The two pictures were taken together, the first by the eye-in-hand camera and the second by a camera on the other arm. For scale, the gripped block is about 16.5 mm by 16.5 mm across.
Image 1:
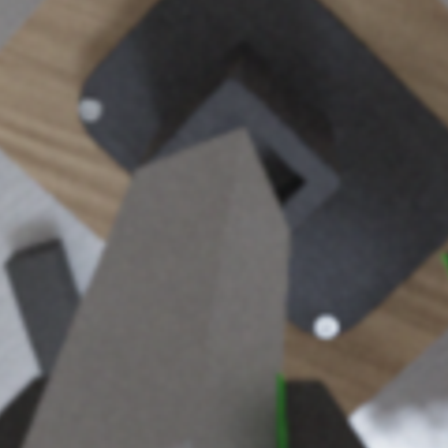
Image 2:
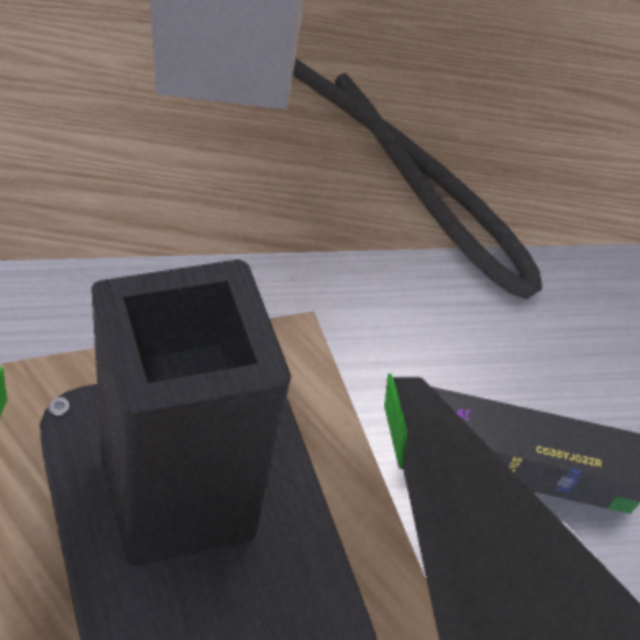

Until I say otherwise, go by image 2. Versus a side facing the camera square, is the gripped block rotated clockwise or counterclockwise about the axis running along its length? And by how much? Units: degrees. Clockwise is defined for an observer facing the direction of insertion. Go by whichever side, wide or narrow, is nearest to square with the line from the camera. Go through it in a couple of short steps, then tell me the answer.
Across its tip, its midline runs from (174, 55) to (287, 68)
Square to the camera, that would run from (173, 60) to (287, 63)
So it's rolled about 8° clockwise
=> clockwise, 8°
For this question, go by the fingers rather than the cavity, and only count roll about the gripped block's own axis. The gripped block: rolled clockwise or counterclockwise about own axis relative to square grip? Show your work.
Across its tip, its midline runs from (174, 55) to (287, 68)
Square in the fingers, that would run from (183, 41) to (279, 83)
So it's rolled about 24° counterclockwise
=> counterclockwise
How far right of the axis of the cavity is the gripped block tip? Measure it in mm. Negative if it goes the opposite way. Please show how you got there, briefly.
Tip at (230, 62), cavity at (189, 329)
Gap along the axis ≈ 45.6 mm
Pushed straight in, it lands at (209, 295)
Its miss has a component of 17.0 px right
Scale that way ≈ 6.01 px/mm
Offset = 17.0 / 6.01 = 2.8 mm
=> 2.8
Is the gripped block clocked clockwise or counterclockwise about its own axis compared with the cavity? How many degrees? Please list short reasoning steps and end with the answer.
Across its tip, its midline runs from (174, 55) to (287, 68)
Matched to the cavity, that would run from (175, 72) to (285, 52)
So it's rolled about 24° clockwise
=> clockwise, 24°
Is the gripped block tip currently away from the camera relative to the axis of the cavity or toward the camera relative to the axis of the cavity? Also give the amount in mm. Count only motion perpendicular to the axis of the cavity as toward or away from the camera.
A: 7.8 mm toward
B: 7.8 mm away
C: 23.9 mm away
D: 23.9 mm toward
B
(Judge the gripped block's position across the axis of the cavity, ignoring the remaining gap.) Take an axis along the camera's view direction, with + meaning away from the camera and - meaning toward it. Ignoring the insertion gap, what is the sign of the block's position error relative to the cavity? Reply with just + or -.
+
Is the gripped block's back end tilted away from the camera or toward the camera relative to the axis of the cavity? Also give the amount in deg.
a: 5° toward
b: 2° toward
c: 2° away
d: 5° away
a
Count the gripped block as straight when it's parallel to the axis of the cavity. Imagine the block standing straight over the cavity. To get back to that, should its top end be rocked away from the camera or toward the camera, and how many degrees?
Away from the camera, 5 degrees.
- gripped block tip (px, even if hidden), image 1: (213, 198)
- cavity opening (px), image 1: (234, 183)
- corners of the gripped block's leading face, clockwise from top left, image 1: (144, 171), (241, 133), (281, 226), (186, 261)
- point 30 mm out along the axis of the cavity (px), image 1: (226, 226)
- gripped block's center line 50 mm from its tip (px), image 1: (179, 354)
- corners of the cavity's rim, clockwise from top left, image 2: (122, 297), (227, 280), (257, 363), (147, 383)
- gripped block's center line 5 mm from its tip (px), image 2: (231, 29)
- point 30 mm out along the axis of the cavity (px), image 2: (198, 192)
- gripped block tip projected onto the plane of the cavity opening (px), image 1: (228, 137)
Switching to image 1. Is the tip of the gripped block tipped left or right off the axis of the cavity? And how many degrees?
right, 1°
